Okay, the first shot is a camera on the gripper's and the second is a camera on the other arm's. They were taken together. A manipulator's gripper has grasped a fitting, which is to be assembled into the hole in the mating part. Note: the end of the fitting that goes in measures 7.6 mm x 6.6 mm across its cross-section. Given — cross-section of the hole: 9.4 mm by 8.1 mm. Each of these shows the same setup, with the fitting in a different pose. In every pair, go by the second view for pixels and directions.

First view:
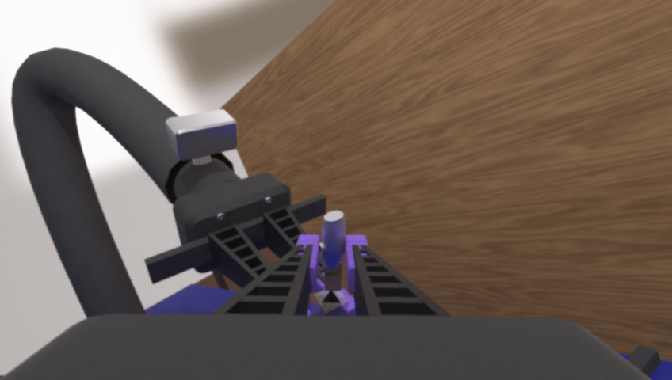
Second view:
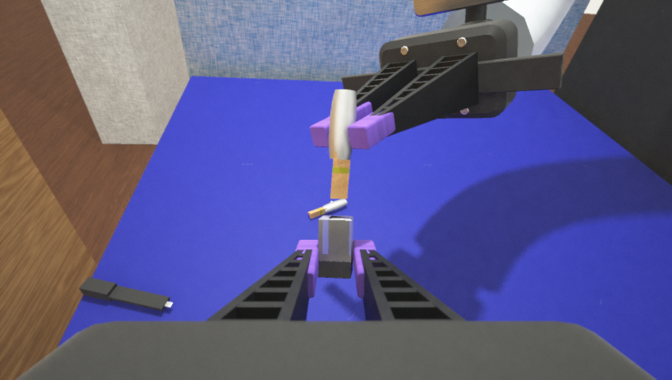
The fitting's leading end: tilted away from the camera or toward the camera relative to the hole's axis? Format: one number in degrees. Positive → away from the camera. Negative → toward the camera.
3
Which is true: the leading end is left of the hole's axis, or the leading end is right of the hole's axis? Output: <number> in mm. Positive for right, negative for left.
0.0
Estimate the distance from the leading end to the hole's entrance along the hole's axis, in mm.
8.0 mm

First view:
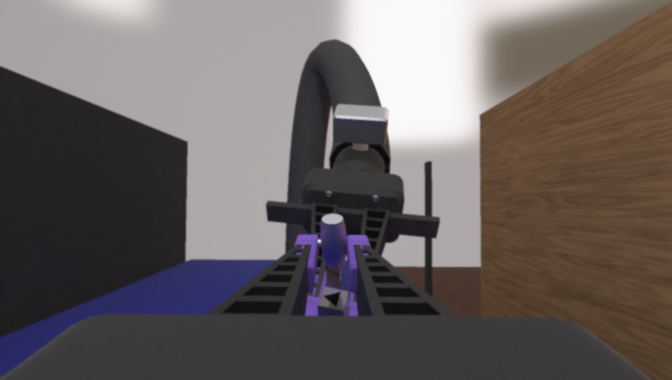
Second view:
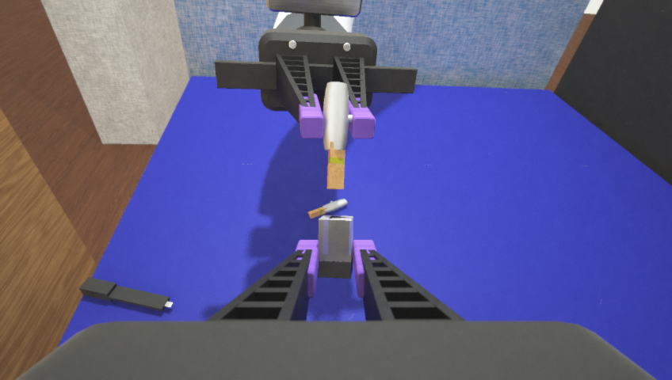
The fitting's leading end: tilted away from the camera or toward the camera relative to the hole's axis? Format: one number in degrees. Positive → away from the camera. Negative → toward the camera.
-3
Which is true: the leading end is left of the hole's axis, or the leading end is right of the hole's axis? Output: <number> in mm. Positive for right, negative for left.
-1.5
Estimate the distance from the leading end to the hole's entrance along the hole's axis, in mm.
11.8 mm
